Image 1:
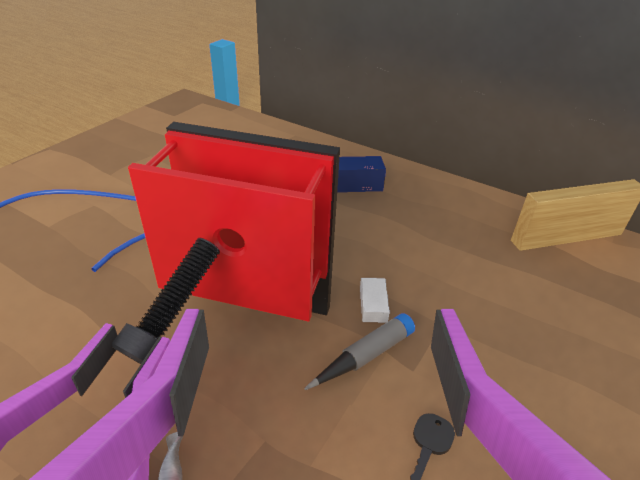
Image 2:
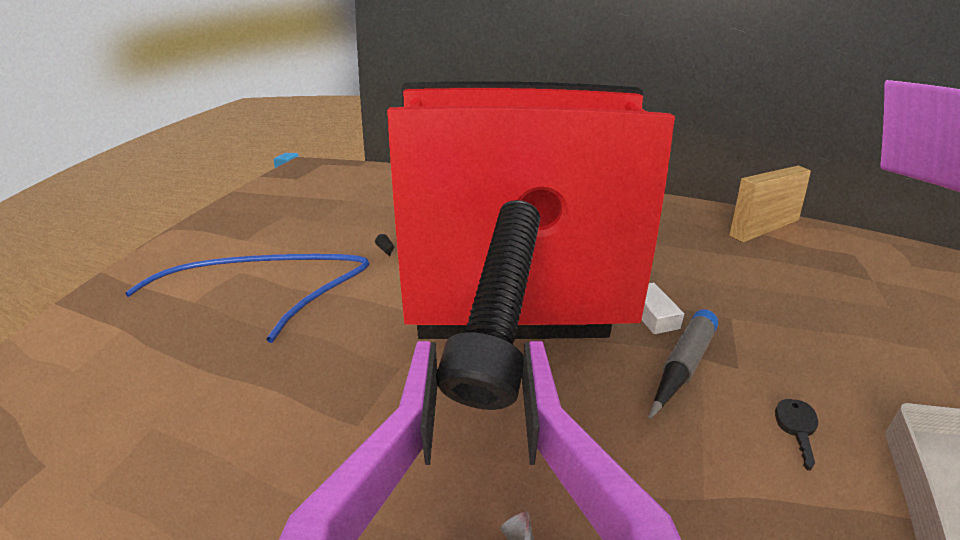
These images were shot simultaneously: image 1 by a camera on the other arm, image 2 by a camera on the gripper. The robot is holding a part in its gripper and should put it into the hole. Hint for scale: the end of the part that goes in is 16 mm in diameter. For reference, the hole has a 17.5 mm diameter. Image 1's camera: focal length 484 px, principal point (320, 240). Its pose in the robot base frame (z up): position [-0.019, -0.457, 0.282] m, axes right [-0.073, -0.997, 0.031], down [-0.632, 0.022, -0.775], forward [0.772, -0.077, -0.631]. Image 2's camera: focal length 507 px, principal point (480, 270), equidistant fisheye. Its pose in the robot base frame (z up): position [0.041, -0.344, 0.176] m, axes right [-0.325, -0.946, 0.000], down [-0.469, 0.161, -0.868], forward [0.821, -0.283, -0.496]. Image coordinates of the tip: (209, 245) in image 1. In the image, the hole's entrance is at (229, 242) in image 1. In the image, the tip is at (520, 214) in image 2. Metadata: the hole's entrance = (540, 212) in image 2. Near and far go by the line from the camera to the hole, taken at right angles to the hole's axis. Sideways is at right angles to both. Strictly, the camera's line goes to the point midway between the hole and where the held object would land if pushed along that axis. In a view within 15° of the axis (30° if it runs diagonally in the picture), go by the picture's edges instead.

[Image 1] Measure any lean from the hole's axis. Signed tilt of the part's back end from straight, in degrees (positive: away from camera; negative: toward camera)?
+26°
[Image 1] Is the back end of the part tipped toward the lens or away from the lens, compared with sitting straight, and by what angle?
Away from the lens, 26°
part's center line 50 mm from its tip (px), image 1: (157, 319)
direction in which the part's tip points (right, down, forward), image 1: [0.46, -0.79, 0.40]
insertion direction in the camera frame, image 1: [0.25, -0.60, 0.75]
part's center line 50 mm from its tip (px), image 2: (491, 327)
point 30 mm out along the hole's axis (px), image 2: (550, 247)
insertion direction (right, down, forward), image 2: [0.00, -0.50, 0.87]
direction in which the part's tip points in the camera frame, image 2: [0.22, -0.77, 0.59]
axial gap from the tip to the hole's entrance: 8.5 mm
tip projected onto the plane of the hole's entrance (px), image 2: (518, 205)
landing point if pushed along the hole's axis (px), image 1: (215, 236)
